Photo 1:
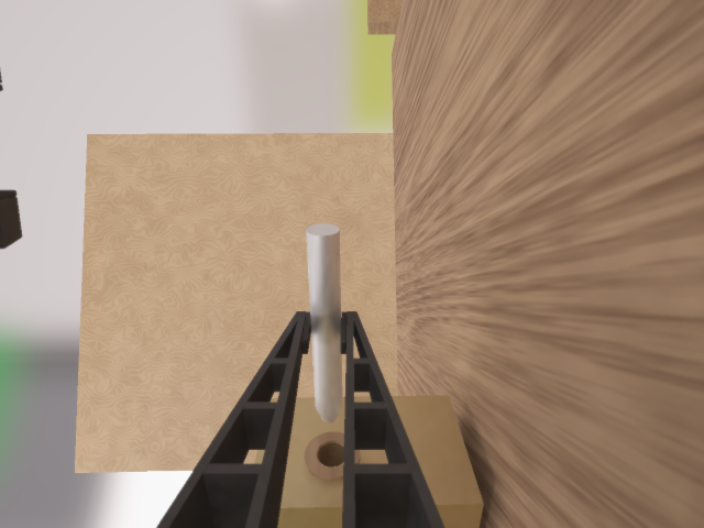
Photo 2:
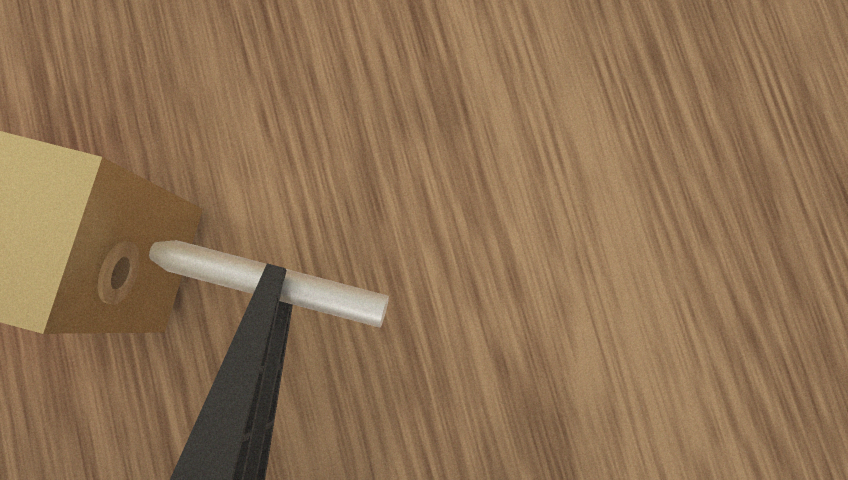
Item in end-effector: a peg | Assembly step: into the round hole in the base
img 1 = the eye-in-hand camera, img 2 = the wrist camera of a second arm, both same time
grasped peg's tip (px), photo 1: (329, 417)
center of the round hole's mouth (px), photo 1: (332, 453)
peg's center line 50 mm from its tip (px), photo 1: (325, 302)
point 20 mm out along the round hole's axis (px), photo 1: (331, 412)
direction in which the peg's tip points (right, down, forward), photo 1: [0.00, 0.90, 0.43]
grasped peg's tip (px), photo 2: (154, 250)
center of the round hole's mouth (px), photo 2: (121, 273)
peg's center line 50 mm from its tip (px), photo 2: (305, 290)
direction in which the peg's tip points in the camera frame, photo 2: [-0.97, -0.25, 0.06]
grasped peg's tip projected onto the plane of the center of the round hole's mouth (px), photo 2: (129, 244)
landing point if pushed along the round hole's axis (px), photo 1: (329, 433)
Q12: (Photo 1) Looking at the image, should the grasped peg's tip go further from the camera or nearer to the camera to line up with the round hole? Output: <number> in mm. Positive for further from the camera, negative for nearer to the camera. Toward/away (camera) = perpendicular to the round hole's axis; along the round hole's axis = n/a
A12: -9.4
